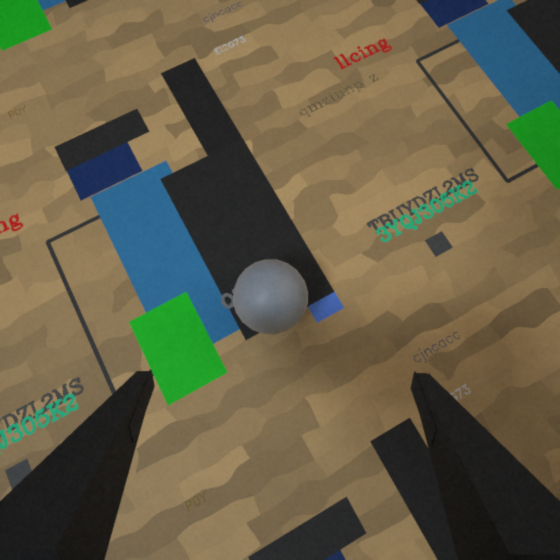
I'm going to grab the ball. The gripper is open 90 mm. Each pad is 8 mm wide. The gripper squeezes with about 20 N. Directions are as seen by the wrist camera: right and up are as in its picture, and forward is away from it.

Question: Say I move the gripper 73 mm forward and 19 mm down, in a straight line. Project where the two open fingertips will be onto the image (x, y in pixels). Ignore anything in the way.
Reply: [195, 382] and [369, 383]

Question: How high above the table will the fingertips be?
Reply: 22 mm

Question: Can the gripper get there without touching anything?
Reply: Yes

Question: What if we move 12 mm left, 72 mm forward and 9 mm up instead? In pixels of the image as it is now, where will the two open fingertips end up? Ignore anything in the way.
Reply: [171, 328] and [346, 330]

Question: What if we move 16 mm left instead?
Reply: [108, 377] and [367, 379]

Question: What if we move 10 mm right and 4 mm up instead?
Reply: [182, 367] and [440, 369]

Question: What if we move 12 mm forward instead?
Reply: [162, 370] and [402, 372]

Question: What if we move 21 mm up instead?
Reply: [154, 316] and [413, 318]

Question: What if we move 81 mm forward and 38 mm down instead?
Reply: [197, 415] and [365, 416]

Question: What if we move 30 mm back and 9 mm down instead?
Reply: [121, 434] and [445, 437]
